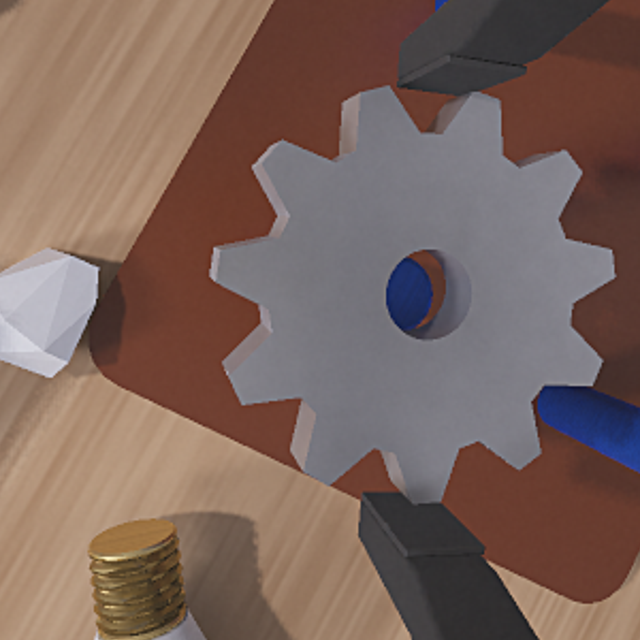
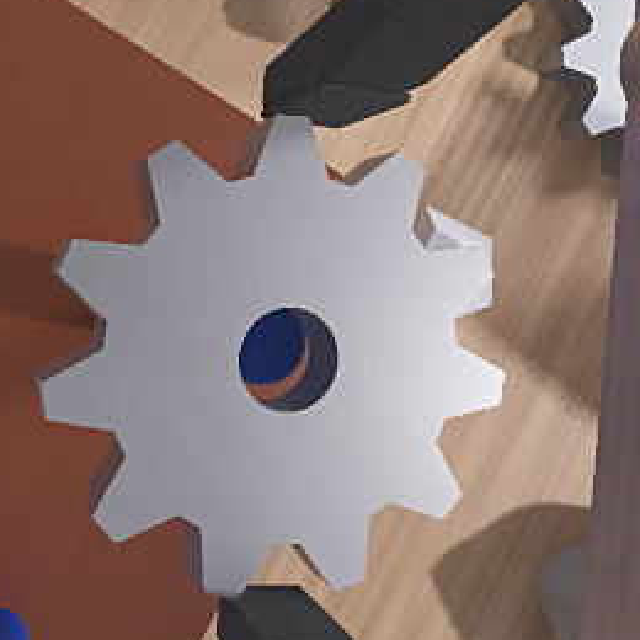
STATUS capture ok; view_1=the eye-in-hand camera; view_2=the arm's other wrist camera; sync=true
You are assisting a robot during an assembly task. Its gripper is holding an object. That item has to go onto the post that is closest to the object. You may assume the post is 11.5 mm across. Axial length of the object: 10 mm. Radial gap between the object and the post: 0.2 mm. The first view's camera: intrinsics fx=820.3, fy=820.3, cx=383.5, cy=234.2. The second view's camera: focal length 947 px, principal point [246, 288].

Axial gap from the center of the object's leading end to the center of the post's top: 2.0 mm
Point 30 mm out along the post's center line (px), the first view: [478, 321]
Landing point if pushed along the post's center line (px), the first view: [402, 286]
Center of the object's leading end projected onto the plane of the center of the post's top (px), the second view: [258, 350]
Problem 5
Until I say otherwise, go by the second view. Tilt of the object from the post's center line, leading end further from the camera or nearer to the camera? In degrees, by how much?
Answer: 0°
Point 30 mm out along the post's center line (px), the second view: [360, 367]
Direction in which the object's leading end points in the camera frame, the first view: [-0.28, -0.03, 0.96]
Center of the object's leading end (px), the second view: [263, 351]
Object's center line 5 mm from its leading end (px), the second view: [276, 355]
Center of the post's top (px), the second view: [265, 340]
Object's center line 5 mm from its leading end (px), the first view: [417, 291]
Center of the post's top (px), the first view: [396, 295]
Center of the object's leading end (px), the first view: [406, 287]
